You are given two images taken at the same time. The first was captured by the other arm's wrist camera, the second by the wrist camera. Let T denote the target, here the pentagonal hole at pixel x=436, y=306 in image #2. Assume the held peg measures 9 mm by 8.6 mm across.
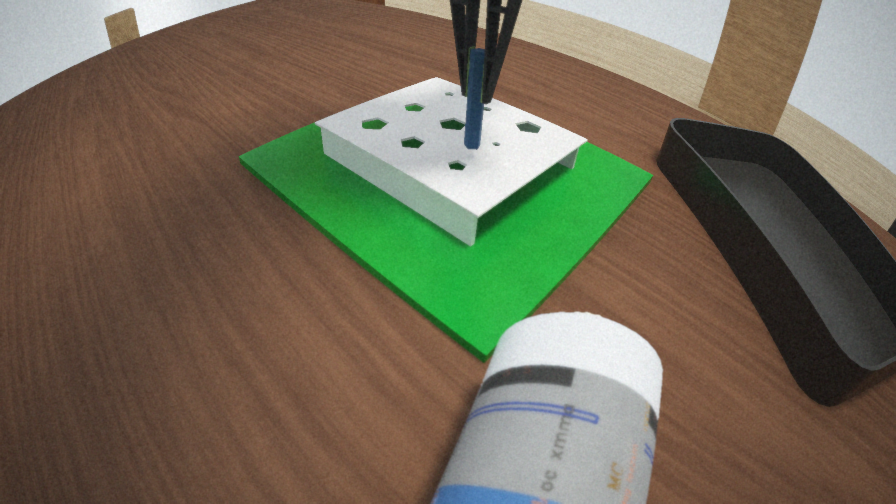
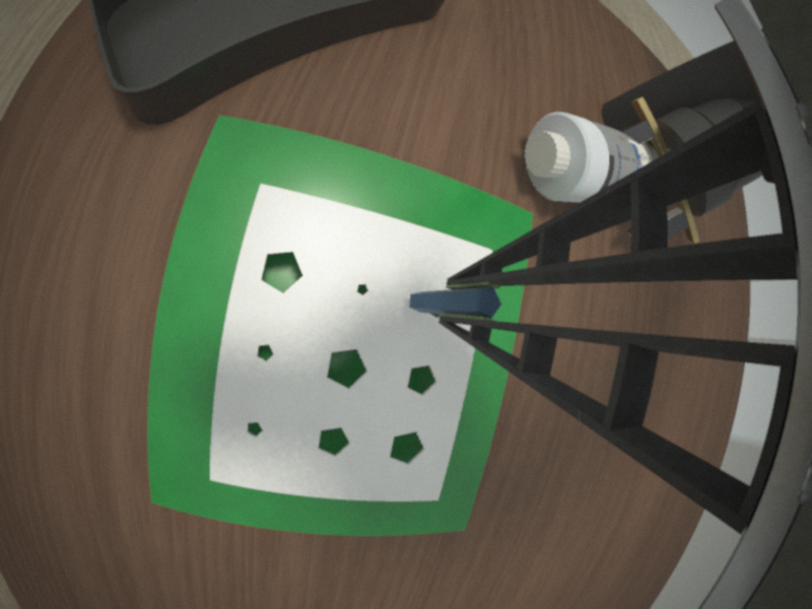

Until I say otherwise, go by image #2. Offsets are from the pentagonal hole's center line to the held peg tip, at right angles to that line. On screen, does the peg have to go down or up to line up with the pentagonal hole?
Down
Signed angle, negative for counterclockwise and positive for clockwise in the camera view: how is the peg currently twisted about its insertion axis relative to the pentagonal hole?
-7°
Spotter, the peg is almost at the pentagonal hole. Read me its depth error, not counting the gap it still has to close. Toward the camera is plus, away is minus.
+11.9 mm
